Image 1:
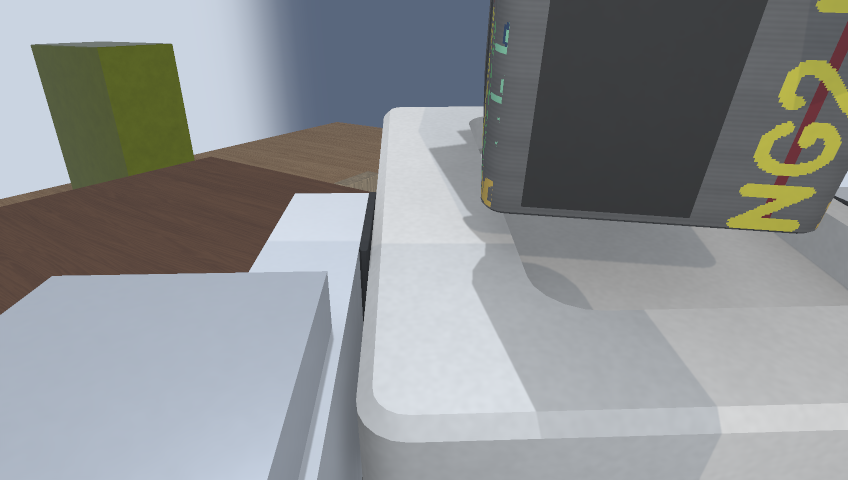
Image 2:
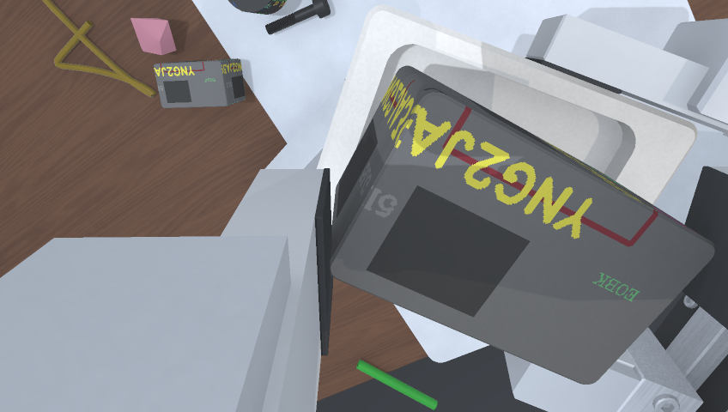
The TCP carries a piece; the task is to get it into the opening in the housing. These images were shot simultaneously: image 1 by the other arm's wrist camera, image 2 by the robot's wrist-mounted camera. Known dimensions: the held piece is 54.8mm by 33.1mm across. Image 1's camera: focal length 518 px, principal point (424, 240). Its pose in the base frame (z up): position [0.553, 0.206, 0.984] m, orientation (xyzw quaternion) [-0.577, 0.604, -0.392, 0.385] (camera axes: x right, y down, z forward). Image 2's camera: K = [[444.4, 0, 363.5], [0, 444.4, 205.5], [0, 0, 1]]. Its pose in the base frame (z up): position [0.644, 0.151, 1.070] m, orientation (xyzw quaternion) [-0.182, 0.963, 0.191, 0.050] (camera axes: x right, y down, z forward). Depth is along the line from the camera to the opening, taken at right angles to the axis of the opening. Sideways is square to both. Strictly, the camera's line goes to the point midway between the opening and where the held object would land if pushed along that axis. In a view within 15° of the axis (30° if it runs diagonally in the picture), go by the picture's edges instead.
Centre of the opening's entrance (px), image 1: (628, 176)
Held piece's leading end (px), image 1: (600, 122)
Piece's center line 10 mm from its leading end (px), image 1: (616, 49)
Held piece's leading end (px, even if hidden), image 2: (469, 184)
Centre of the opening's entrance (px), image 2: (485, 164)
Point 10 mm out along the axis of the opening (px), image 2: (494, 177)
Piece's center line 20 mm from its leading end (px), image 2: (495, 221)
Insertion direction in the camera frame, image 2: [0.06, -0.38, 0.92]
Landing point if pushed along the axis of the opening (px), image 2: (465, 175)
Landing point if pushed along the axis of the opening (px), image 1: (592, 167)
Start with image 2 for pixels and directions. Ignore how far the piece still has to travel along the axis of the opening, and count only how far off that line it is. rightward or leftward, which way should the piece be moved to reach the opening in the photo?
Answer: rightward
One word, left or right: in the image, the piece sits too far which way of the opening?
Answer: left
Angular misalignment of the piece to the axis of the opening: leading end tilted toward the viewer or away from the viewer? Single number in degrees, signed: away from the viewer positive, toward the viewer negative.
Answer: -3.5
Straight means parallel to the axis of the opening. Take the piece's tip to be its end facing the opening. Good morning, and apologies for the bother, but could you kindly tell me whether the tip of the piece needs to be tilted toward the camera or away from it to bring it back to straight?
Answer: Away
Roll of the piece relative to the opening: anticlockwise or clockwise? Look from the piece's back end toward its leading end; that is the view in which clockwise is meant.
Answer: Clockwise
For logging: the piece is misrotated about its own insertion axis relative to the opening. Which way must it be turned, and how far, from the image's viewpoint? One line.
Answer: counterclockwise 8.2 degrees
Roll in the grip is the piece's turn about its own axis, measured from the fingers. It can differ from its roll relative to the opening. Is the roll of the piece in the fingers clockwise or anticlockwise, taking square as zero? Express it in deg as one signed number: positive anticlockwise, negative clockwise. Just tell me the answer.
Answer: -27.5
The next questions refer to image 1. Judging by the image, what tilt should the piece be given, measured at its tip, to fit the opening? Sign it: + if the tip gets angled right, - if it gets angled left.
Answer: 2.4°
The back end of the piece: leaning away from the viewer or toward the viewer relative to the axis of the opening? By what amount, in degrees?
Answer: Toward, 4.2°
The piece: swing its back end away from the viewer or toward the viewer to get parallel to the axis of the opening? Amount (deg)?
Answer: Away, 4.2°
